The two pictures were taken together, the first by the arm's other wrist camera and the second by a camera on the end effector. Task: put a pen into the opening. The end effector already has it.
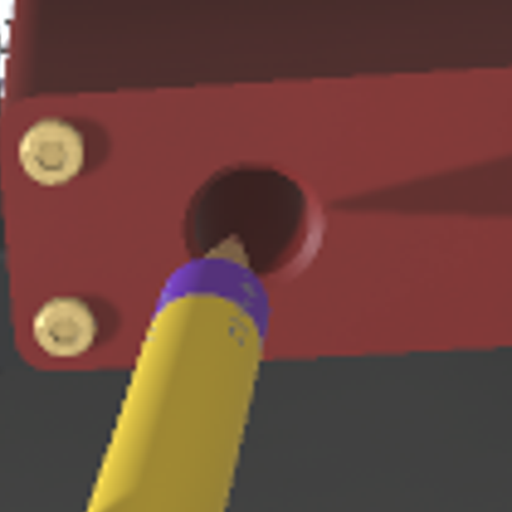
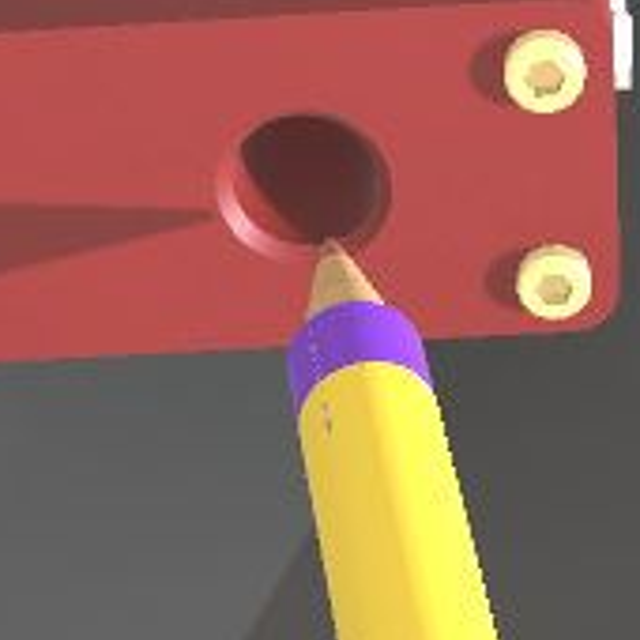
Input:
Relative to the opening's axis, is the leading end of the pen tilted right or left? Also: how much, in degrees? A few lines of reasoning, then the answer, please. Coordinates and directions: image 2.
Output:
Leading end at (329, 243)
30 mm back along its center line: (379, 469)
If it were straight, that would be at (309, 478)
The difference has a component of 68.9 px right
At about 13.96 px/mm, that's 68.9 / 13.96 = 4.9 mm
Its rear end leans asin(4.9 / 30) = 9° that way, so its leading end points left
So: Left, 9 degrees
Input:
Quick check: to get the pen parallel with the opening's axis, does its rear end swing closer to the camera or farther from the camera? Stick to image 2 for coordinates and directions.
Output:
Farther
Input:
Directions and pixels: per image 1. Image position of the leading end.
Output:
(234, 239)
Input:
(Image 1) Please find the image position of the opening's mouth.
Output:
(253, 227)
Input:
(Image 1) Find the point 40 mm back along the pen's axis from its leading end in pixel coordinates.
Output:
(179, 430)
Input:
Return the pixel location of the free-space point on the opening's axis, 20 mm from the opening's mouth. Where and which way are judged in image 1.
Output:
(266, 309)
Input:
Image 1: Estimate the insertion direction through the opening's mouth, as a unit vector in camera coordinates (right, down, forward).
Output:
[0.01, -0.57, 0.82]
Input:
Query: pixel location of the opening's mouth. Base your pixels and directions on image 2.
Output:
(303, 189)
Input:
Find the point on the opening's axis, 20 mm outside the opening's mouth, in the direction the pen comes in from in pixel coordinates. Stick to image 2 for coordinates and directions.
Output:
(289, 334)
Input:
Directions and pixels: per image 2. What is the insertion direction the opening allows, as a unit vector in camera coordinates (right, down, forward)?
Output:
[0.01, -0.75, 0.66]
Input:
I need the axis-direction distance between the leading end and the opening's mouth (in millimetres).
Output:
6.0 mm
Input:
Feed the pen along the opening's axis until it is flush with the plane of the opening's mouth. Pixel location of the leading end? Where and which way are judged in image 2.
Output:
(333, 202)
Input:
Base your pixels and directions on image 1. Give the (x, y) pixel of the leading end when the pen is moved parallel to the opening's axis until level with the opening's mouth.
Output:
(231, 216)
